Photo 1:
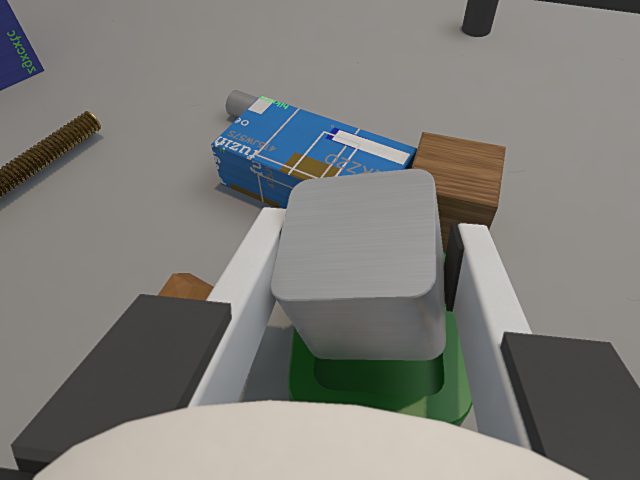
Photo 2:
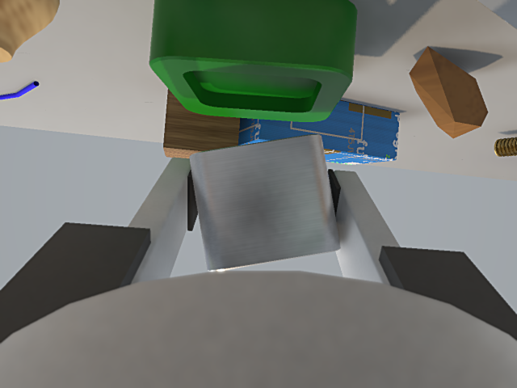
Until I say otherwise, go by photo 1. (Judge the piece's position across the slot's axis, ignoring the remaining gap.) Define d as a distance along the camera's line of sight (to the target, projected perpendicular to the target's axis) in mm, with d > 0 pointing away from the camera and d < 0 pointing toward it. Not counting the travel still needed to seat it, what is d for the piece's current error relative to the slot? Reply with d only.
1
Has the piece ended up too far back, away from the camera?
Yes
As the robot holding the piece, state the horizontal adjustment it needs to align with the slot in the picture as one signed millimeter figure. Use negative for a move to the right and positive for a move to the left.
-2 mm
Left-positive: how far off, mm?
2 mm
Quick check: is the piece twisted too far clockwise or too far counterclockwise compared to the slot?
clockwise
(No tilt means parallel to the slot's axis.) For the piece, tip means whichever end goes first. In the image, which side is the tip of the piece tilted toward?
Right
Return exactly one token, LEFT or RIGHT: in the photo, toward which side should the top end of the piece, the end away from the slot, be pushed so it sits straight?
RIGHT
